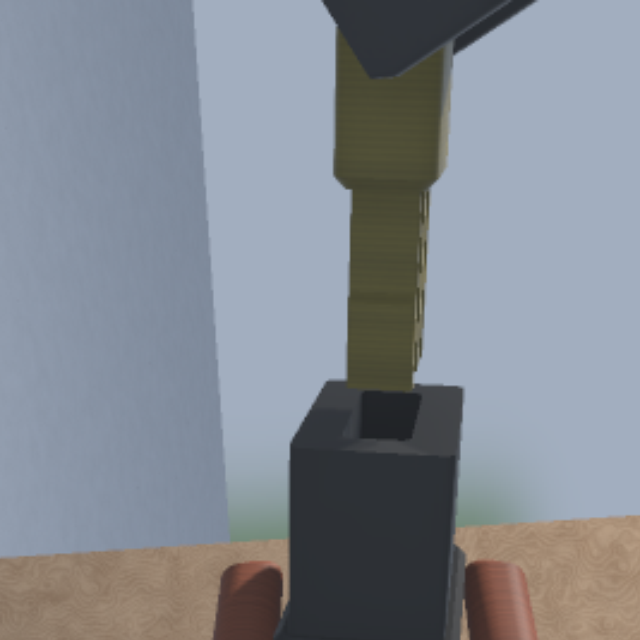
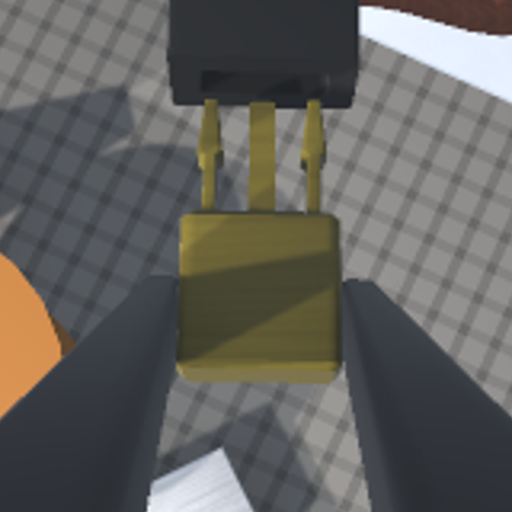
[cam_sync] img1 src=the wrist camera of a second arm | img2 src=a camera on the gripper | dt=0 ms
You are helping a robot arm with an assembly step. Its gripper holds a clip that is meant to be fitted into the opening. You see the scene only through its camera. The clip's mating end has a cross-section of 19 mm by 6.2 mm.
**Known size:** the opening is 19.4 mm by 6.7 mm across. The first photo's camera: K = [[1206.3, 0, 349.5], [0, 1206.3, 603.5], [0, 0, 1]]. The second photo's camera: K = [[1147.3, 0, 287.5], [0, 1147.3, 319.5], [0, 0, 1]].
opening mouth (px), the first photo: [384, 413]
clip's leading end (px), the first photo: [386, 370]
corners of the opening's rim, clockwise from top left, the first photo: [362, 390], [422, 393], [411, 441], [340, 437]
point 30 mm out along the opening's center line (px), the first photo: [397, 94]
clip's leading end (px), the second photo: [262, 109]
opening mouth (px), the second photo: [263, 83]
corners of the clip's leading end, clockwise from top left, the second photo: [205, 98], [320, 101], [318, 120], [206, 118]
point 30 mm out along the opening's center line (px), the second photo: [260, 270]
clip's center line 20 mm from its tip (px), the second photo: [260, 234]
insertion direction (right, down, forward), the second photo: [0.01, -0.95, 0.30]
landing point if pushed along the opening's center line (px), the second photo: [263, 83]
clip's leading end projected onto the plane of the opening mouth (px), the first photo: [384, 413]
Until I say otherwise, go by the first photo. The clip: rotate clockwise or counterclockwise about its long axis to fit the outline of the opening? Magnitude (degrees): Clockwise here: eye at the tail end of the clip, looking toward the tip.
0°
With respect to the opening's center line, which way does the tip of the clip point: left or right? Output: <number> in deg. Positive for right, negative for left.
0
